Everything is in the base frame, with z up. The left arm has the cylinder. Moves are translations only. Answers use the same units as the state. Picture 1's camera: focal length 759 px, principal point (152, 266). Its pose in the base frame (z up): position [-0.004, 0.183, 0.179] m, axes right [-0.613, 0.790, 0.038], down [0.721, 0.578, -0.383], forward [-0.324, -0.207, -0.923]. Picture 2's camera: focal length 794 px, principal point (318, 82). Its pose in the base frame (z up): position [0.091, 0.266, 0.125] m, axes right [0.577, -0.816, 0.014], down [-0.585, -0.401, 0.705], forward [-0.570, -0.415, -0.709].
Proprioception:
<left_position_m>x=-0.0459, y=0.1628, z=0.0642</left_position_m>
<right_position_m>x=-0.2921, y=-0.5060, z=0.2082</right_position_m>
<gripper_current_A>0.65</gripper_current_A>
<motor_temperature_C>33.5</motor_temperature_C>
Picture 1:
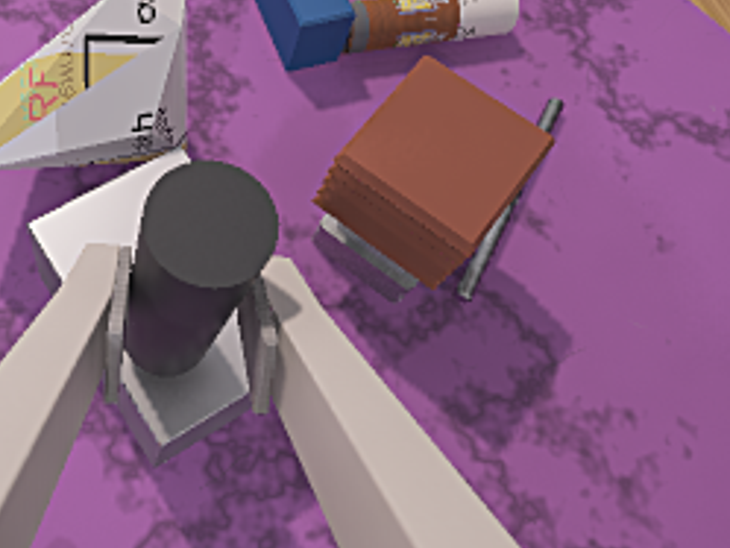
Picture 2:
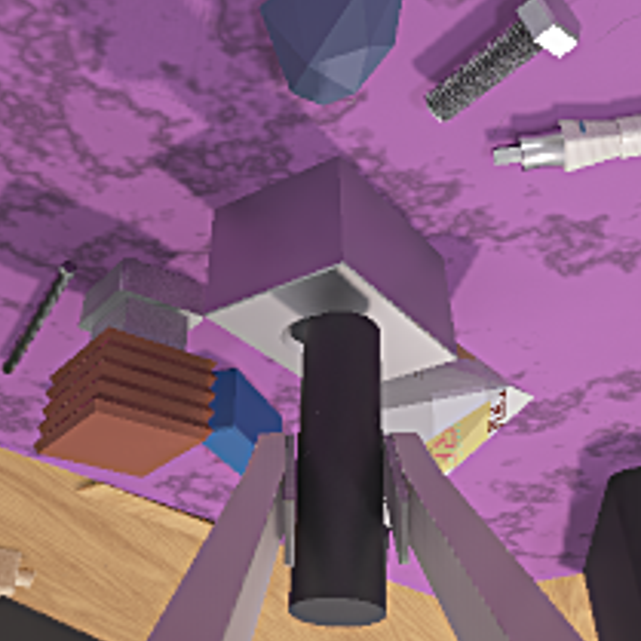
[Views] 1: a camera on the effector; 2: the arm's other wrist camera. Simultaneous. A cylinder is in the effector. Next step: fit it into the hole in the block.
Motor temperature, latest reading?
33.5 C
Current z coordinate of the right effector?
0.2082
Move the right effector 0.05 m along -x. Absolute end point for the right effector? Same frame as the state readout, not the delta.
x=-0.3421, y=-0.5060, z=0.2082
